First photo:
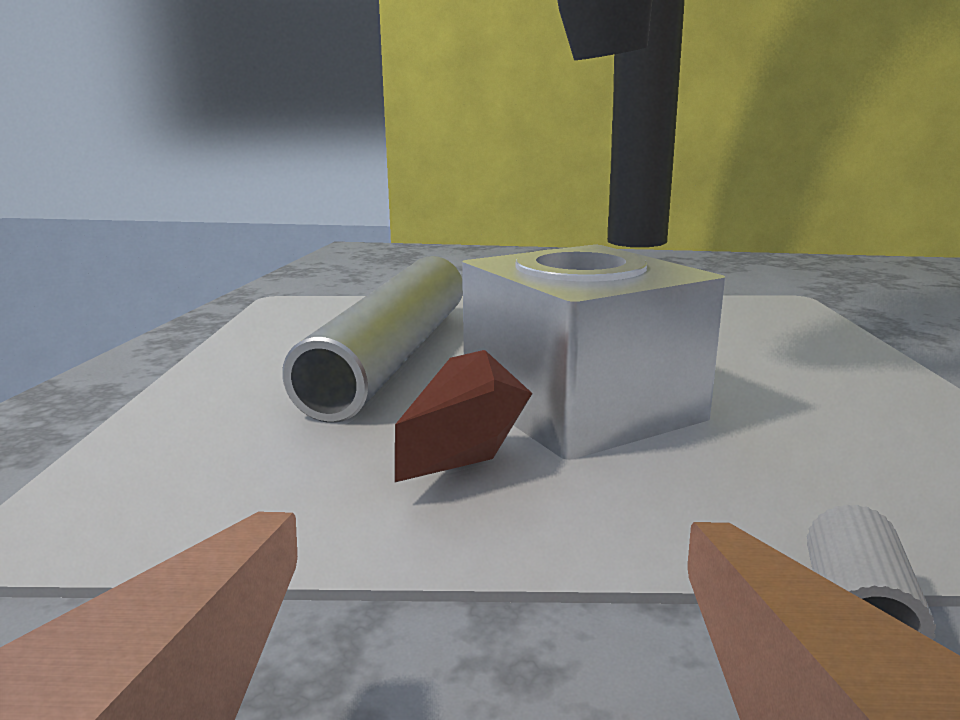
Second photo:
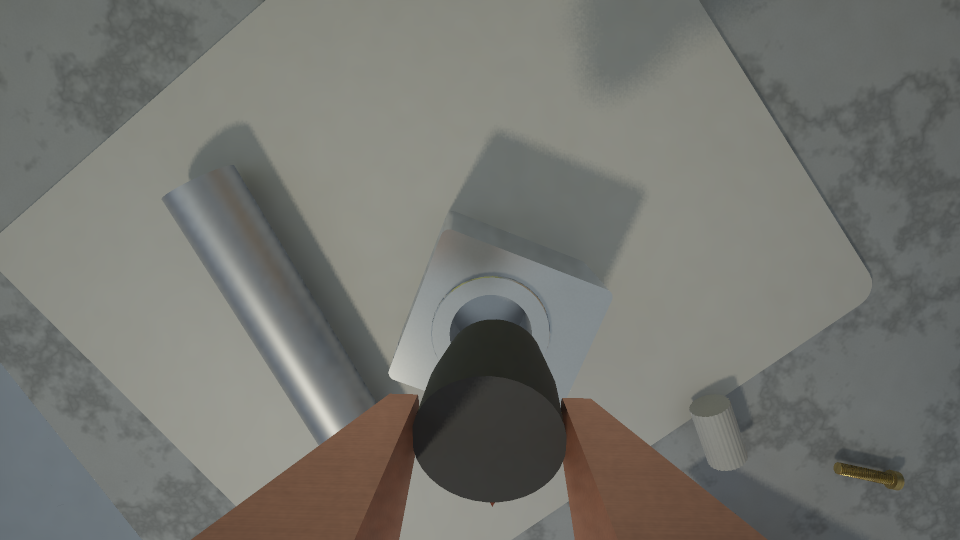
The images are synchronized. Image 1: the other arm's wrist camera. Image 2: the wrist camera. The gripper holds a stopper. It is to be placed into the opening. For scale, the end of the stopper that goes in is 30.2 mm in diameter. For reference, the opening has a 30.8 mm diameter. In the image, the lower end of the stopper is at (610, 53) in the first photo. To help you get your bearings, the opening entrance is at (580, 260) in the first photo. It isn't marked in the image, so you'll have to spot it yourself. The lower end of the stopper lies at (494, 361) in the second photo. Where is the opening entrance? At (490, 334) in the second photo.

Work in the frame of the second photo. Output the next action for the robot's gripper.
Swing the stopper's rear end 6° right and 9° towards the camera, pivoting on its leading end. Move the stopper 16.6 mm away from the camera. Then guide it straight in.
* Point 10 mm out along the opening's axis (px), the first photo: (581, 231)
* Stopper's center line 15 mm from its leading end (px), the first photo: (605, 4)
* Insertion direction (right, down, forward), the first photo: [0.01, 0.94, 0.33]
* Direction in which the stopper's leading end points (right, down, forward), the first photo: [0.17, 0.90, 0.39]
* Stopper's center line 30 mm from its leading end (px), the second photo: (488, 437)
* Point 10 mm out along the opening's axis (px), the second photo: (491, 344)
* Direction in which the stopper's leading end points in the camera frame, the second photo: [0.06, -0.38, 0.92]
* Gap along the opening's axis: 66.4 mm
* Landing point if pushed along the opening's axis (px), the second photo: (486, 291)
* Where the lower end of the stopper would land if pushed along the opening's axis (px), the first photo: (600, 252)
